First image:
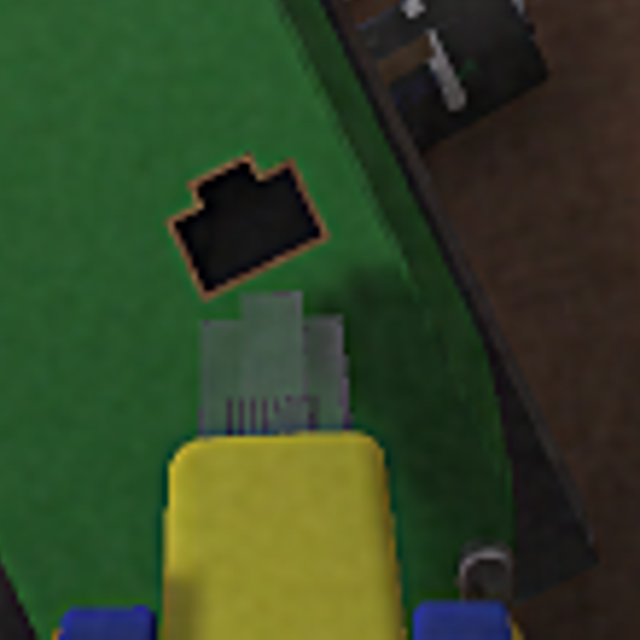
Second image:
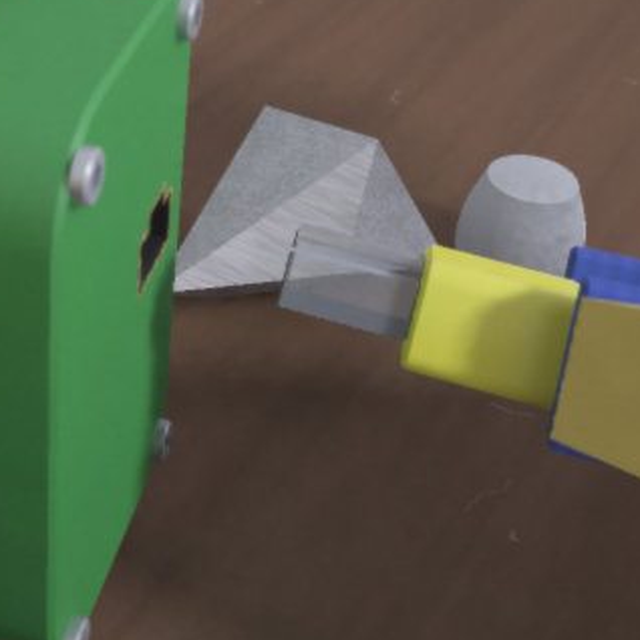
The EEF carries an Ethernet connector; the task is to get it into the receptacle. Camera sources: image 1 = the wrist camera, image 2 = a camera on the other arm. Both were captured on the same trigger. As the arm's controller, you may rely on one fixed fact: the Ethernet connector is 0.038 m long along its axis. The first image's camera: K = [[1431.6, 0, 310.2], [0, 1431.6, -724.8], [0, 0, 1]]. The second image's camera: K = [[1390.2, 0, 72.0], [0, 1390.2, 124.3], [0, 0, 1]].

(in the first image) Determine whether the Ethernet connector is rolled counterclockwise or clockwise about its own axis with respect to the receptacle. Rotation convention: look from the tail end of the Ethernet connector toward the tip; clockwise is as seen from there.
Clockwise
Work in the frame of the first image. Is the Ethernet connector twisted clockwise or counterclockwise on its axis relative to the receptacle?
Clockwise
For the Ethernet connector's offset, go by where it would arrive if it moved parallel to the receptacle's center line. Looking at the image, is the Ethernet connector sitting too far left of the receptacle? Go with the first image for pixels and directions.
No
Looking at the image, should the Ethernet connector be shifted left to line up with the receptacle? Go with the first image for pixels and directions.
Yes
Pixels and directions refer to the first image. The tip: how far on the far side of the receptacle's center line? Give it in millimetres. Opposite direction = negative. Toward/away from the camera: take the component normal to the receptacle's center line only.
+0.2
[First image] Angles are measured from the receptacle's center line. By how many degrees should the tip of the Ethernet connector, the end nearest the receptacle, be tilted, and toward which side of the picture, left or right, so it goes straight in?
2.7° to the right
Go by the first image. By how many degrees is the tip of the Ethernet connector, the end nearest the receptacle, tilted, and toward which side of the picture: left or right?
2.7° to the left
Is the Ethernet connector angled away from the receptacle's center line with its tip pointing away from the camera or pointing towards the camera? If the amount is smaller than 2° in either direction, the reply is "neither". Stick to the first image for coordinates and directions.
Towards
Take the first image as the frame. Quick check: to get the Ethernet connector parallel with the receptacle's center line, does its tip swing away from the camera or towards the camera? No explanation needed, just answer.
Away
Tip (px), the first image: [271, 354]
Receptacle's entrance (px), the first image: [247, 229]
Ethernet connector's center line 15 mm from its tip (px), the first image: [277, 515]
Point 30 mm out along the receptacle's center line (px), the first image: [234, 488]
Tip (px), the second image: [288, 269]
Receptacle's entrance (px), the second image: [154, 241]
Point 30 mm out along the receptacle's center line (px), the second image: [406, 296]
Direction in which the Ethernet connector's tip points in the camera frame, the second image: [-0.94, -0.24, 0.23]
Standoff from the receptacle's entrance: 16.0 mm
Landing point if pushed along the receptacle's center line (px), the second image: [159, 241]
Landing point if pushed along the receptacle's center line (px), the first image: [274, 232]
